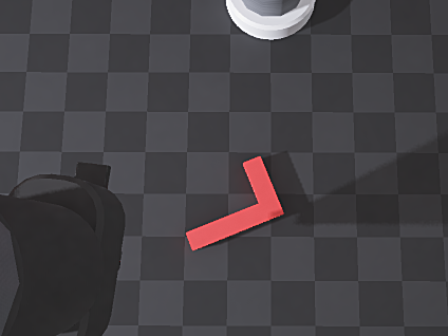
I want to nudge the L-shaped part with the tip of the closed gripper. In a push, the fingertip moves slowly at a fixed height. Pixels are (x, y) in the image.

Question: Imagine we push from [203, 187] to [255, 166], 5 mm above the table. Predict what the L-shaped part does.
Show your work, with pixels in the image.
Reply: In the image, it goes mostly right.
The center of mass is at [243, 209].
The push's line passes above the center of mass.
Pushing right, above the center of mass, turns it clockwise.
Answer: It slides, and turns clockwise by about 20° (seen from above).
